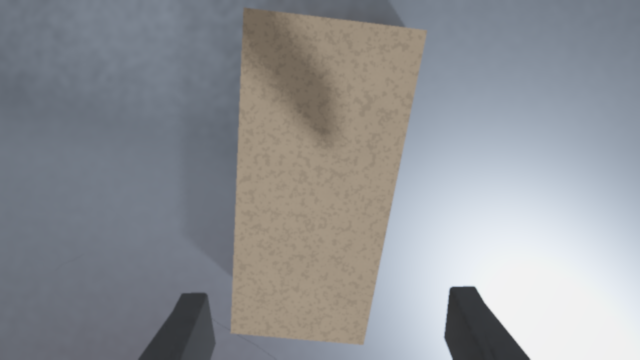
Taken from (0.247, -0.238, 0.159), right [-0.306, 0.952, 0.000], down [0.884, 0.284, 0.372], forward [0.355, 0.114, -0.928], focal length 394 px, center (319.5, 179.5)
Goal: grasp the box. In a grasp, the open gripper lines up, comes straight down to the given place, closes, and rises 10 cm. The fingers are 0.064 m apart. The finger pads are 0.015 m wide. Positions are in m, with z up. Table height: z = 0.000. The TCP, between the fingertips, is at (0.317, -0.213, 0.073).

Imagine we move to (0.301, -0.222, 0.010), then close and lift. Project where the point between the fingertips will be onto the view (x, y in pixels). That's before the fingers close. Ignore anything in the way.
(316, 173)

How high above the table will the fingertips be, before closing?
0.010 m

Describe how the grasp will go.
It's held firmly, and lifts cleanly.

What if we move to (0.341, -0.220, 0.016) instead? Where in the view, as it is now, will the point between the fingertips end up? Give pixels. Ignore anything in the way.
(292, 262)

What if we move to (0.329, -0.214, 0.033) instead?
(314, 266)

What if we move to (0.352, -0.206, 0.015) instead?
(315, 290)
